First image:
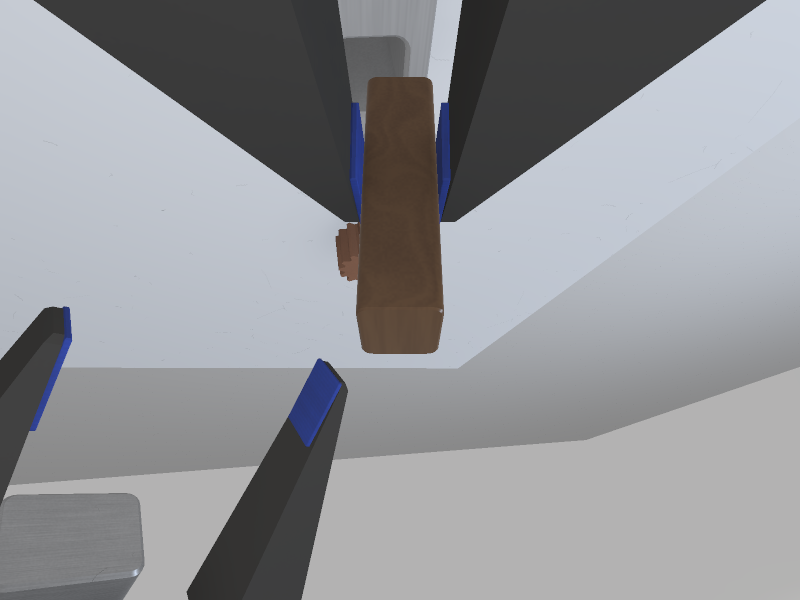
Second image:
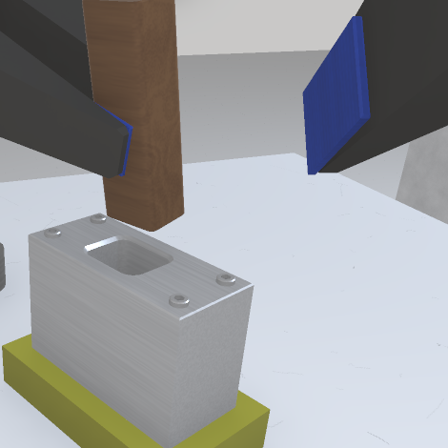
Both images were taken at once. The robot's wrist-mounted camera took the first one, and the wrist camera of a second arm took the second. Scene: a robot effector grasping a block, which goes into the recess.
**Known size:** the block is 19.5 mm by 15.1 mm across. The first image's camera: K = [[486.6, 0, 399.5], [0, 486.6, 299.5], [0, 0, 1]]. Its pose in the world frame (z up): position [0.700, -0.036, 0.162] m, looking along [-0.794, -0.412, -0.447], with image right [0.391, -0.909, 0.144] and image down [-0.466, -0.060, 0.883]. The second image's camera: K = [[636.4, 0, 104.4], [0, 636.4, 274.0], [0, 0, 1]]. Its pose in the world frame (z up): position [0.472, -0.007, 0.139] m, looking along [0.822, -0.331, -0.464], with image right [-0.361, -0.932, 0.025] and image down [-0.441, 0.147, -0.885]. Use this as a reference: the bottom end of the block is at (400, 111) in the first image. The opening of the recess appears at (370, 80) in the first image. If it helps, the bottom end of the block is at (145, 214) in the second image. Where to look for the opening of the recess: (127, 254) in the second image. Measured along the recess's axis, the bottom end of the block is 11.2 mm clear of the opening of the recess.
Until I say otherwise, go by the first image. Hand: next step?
Tilt the block's rear end 8° right and 3° away from the camera, pivoting on its tip. Twist it 3° clockwise, as seen from its rear end. Move the block 5.7 mm left and 1.5 mm towards the camera. Then slide it straight in.
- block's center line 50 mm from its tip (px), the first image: (400, 289)
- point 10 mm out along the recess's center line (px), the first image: (375, 108)
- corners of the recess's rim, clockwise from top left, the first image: (333, 41), (407, 38), (401, 112), (338, 115)
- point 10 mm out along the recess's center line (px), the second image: (129, 222)
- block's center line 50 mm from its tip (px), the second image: (130, 35)
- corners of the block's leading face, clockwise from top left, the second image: (103, 215), (138, 197), (187, 213), (152, 233)
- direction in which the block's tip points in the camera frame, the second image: [0.11, 0.84, 0.53]
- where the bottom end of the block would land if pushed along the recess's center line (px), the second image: (143, 249)
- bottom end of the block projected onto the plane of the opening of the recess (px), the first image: (393, 80)
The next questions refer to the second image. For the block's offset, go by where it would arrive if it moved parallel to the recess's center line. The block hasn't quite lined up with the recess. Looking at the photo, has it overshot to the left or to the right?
It has overshot to the right.
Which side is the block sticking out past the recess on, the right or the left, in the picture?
right
